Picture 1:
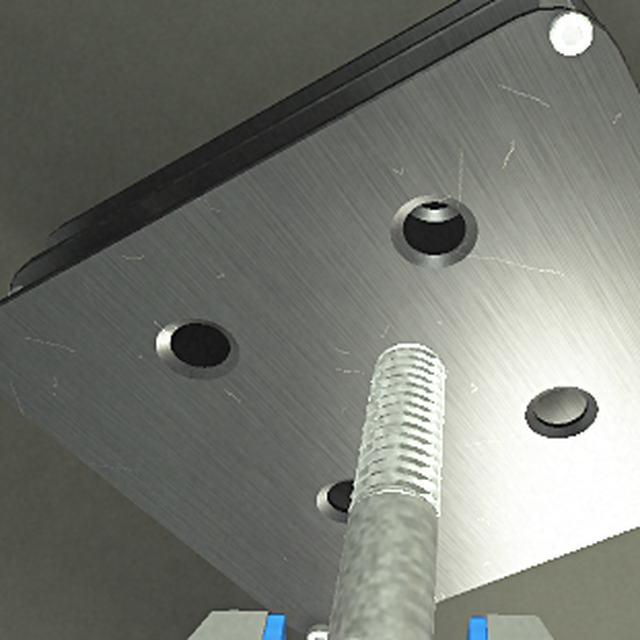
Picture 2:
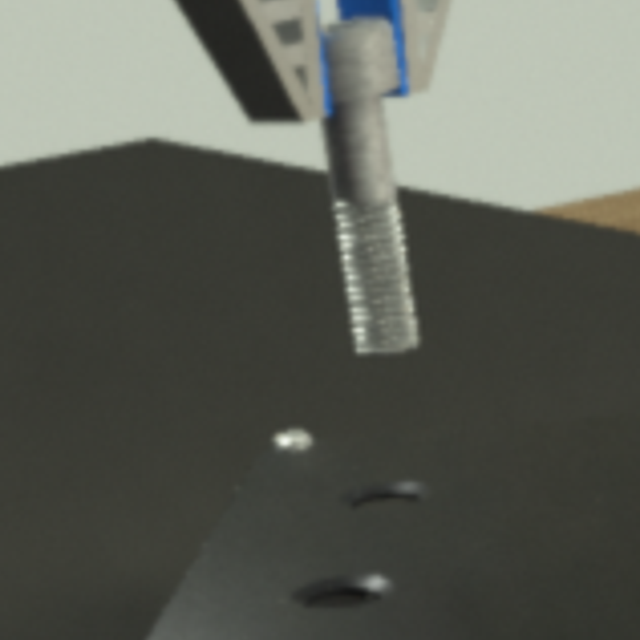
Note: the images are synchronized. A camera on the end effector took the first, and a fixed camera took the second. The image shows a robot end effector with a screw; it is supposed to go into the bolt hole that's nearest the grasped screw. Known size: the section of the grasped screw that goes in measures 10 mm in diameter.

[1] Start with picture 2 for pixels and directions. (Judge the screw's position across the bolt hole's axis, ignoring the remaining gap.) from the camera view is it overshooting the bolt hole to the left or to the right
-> to the right
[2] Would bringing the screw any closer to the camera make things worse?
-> Yes
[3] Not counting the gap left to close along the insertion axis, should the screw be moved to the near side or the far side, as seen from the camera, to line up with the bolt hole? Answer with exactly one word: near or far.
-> far
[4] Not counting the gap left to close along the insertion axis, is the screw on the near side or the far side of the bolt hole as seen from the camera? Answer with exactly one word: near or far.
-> near
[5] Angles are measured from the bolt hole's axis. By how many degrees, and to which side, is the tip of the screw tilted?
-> 2.9° to the right
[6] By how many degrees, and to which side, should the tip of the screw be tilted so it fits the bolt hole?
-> 2.9° to the left
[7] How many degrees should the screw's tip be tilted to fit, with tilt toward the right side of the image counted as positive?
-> -2.9°
